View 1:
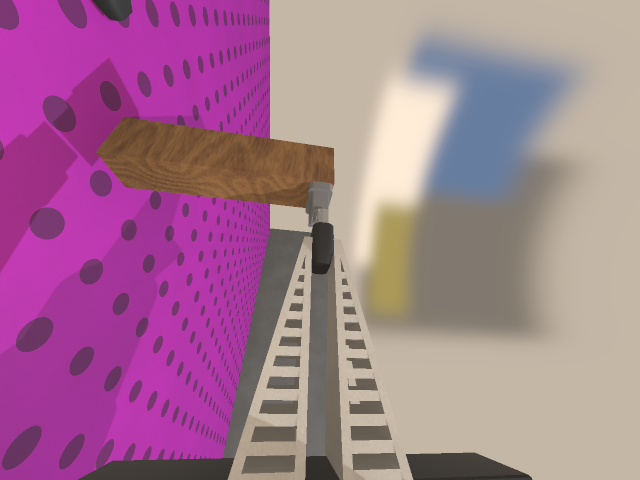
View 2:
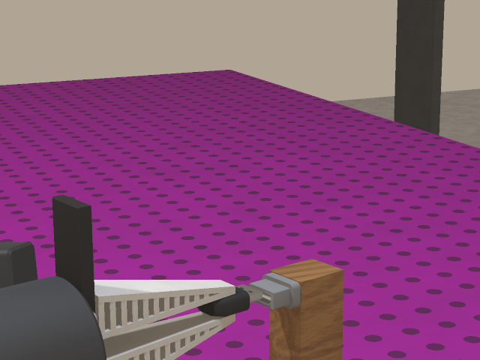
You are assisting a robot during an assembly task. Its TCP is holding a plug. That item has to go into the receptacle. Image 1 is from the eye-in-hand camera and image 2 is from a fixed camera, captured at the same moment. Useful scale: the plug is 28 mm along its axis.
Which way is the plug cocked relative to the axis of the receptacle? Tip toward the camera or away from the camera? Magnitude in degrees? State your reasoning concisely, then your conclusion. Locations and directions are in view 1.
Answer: Tip at (321, 216)
20 mm back along its center line: (320, 252)
If it were straight, that would be at (320, 251)
The difference has a component of 0.3 px away from the camera
At about 1.02 px/mm, that's 0.3 / 1.02 = 0.3 mm
Its tail end leans asin(0.3 / 20) = 1° that way, so its tip points toward the camera
Answer: 1° toward
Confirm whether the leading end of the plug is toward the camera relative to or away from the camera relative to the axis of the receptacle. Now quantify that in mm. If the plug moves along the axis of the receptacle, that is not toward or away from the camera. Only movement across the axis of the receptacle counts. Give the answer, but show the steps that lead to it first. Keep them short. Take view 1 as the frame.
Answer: View 1: tip at (321, 216), receptacle at (317, 217)
View 2: tip at (253, 292), receptacle at (261, 296)
Let g be the gap along the axis, d the offset away from view 1's camera, and s the offset to the right in view 1
s ≈ 1.8 mm
In view 1 it looks -0.6 mm out along the axis: 0.8 g + 0.6 d - 0.01 s = -0.6
In view 2 it looks 3.1 mm out along the axis: 0.8 g - 0.58 d - 0.19 s = 3.1
Solving: g = 1.8 mm, d = -3.4 mm
Answer: 3.4 mm toward
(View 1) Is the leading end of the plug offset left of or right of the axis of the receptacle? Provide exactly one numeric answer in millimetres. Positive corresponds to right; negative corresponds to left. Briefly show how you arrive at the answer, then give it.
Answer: Tip at (321, 216), receptacle at (317, 217)
Gap along the axis ≈ 1.8 mm
Pushed straight in, it lands at (321, 213)
Its miss has a component of 3.5 px right
Scale that way ≈ 1.94 px/mm
Offset = 3.5 / 1.94 = 1.8 mm
Answer: 1.8
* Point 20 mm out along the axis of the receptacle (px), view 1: (316, 251)
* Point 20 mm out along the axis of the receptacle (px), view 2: (227, 306)
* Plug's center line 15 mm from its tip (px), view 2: (228, 299)
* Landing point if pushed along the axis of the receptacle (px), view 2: (256, 291)
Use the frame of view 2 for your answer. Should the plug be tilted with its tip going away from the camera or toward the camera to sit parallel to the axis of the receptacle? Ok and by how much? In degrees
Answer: 1° toward
